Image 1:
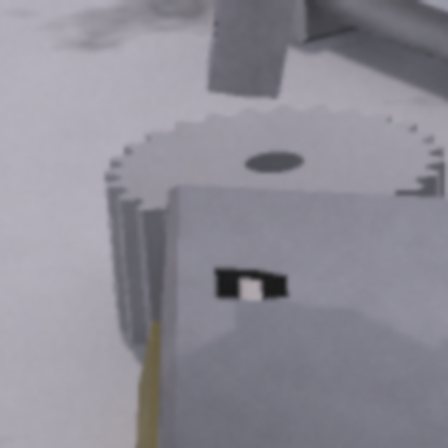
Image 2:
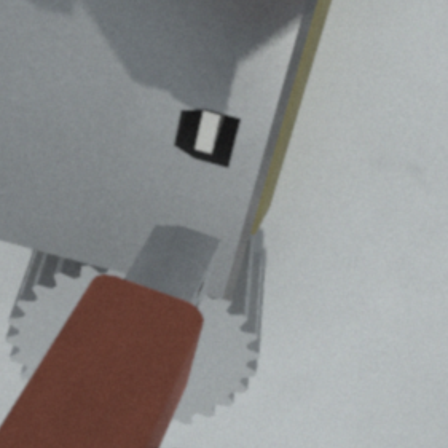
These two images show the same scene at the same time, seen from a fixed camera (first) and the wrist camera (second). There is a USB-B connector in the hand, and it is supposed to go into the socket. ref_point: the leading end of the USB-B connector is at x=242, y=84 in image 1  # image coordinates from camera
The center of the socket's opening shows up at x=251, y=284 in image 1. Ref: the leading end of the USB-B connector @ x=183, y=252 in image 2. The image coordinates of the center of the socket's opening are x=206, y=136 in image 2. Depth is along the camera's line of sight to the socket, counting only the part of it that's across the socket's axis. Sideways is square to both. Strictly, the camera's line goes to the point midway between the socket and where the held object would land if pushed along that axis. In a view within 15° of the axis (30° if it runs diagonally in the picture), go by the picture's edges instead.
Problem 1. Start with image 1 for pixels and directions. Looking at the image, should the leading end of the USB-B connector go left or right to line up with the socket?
Right
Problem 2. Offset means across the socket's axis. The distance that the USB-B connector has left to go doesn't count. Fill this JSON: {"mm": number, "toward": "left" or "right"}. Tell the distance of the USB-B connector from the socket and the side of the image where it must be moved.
{"mm": 2.2, "toward": "right"}
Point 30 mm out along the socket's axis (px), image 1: x=269, y=0
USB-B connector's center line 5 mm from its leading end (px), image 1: x=250, y=36
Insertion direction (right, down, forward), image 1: [-0.05, 0.86, 0.50]
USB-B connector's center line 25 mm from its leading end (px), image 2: x=86, y=438
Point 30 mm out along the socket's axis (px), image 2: x=142, y=304
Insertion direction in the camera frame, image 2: [0.10, -0.56, 0.82]
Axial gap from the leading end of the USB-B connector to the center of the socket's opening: 21.3 mm
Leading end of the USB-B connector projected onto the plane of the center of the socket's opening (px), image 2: x=222, y=140
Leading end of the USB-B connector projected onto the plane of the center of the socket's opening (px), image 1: x=230, y=283
